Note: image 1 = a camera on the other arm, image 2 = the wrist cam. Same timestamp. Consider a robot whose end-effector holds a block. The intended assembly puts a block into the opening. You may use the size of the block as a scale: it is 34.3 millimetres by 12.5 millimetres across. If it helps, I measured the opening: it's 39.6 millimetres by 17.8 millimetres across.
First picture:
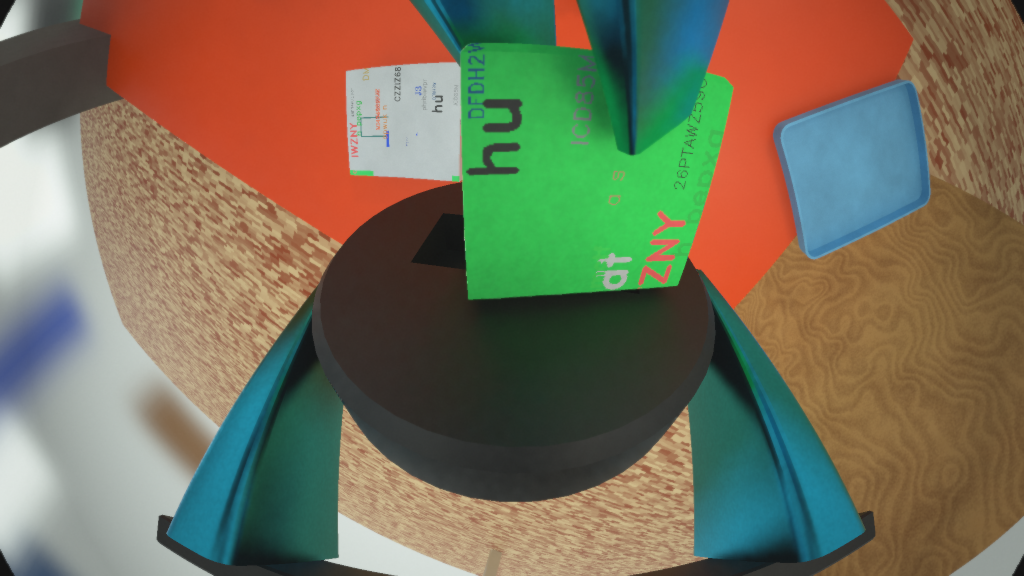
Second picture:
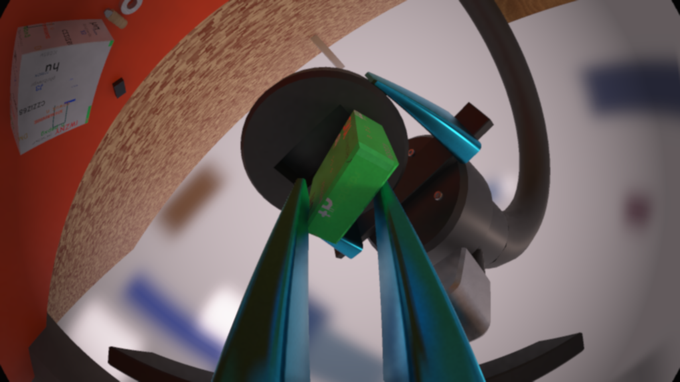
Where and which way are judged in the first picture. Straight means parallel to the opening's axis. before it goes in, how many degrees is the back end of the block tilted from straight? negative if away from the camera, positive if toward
-3°
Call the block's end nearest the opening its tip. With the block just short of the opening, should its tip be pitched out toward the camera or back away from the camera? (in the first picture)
Back away from the camera
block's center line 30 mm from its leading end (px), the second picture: (345, 193)
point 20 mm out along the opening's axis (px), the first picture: (536, 142)
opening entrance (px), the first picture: (529, 247)
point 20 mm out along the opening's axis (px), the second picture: (316, 177)
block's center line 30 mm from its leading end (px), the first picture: (596, 85)
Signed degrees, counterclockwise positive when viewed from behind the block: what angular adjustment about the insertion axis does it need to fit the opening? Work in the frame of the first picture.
-18
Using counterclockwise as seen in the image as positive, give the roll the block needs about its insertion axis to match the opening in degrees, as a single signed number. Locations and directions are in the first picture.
-18
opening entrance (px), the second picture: (319, 151)
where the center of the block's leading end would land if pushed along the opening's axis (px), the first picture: (570, 277)
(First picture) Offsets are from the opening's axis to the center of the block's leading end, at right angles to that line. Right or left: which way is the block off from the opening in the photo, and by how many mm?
Right, 7.8 mm
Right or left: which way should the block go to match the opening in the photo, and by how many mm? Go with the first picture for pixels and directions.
Left, 7.8 mm
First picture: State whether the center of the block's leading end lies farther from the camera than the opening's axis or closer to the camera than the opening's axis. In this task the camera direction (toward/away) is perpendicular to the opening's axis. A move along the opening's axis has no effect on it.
closer
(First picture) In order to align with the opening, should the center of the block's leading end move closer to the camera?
no
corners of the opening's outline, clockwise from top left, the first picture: (443, 213), (630, 236), (639, 294), (410, 262)
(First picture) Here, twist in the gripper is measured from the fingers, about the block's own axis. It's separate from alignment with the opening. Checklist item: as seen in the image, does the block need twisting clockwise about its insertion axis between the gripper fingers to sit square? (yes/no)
No
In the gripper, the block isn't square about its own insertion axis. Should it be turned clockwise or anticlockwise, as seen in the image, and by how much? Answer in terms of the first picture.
anticlockwise, 31°
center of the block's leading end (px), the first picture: (571, 273)
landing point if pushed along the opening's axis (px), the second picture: (345, 151)
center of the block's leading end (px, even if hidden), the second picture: (345, 152)
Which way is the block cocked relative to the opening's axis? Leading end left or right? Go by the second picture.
right
